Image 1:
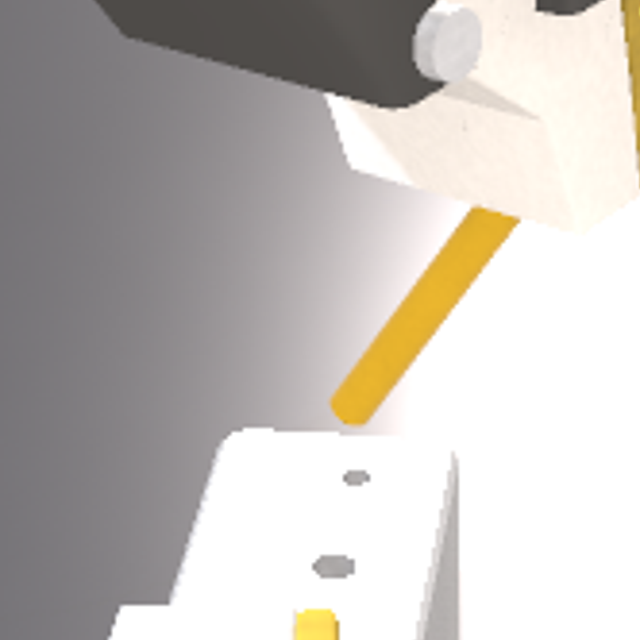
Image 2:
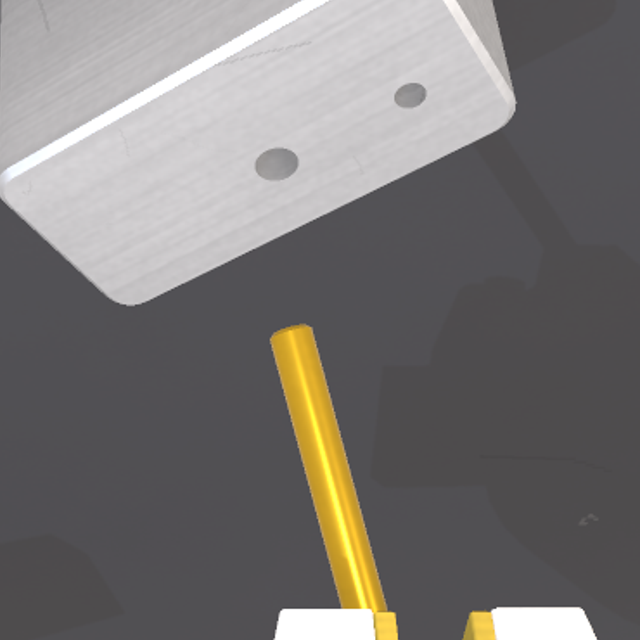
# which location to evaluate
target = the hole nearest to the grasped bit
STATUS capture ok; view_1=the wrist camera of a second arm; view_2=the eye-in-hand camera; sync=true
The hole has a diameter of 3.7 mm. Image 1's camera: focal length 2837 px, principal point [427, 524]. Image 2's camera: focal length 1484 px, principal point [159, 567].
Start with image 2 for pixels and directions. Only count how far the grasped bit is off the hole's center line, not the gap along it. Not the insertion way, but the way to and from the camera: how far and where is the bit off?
2.2 mm too far from the camera
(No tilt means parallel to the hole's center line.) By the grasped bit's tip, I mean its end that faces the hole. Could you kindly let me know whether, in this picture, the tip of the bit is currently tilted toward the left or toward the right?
The tip is tilted toward the left.
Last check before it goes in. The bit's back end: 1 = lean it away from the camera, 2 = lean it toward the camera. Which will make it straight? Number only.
2
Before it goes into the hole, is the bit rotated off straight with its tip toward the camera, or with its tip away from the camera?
It's rotated with its tip toward the camera.
